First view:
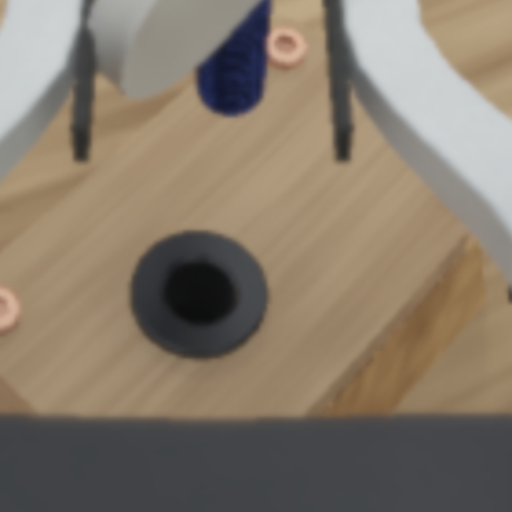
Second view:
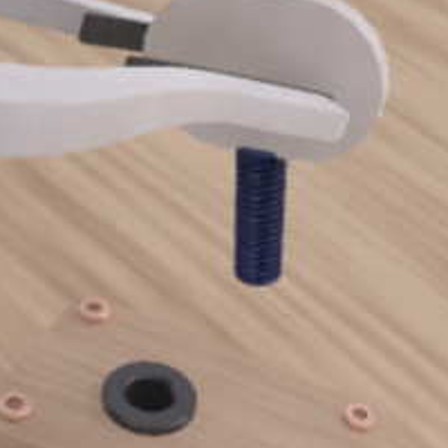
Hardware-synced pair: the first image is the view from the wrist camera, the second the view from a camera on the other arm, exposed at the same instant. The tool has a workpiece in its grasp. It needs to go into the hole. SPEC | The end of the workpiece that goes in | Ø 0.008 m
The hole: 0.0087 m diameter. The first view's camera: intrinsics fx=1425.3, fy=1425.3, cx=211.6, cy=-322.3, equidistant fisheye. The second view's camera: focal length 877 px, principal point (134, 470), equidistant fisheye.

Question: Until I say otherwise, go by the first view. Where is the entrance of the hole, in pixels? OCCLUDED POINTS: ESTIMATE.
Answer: (200, 290)

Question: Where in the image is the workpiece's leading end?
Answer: (230, 86)

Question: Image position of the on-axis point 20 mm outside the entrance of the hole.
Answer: (218, 224)

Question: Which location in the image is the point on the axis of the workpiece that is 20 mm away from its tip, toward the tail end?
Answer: (232, 11)

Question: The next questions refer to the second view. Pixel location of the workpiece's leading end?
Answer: (257, 274)

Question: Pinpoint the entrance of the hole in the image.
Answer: (150, 392)

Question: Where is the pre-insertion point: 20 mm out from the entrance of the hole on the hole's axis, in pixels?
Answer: (164, 305)

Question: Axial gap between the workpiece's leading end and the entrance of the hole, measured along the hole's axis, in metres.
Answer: 0.0256 m

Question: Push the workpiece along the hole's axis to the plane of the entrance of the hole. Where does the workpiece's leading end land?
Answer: (229, 385)

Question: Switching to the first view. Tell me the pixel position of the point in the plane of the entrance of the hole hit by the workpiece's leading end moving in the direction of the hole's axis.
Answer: (206, 184)

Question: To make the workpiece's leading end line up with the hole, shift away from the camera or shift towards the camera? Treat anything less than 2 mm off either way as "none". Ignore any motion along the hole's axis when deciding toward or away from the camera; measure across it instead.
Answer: Towards

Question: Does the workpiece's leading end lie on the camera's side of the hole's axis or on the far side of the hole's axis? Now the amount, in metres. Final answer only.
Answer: Far side, 0.0147 m

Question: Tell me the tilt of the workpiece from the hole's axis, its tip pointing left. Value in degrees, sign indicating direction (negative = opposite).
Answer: -4.3

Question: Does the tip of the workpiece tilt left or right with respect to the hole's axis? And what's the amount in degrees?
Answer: Right, 4.3°

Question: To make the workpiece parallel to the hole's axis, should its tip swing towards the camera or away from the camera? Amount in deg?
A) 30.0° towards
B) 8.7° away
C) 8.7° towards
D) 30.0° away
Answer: C

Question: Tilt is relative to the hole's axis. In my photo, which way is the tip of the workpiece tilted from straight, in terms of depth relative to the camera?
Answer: Away from the camera
